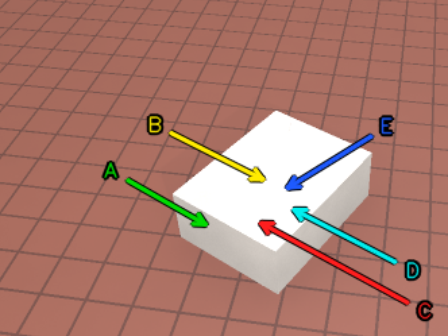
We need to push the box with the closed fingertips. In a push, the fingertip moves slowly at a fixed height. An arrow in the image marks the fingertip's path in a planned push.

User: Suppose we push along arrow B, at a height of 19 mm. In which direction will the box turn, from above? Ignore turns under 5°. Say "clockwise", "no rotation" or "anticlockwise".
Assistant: no rotation

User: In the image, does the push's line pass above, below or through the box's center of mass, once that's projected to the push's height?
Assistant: Through it

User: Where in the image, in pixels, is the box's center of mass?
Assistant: (276, 194)

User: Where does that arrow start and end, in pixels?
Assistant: From (171, 133) to (262, 179)
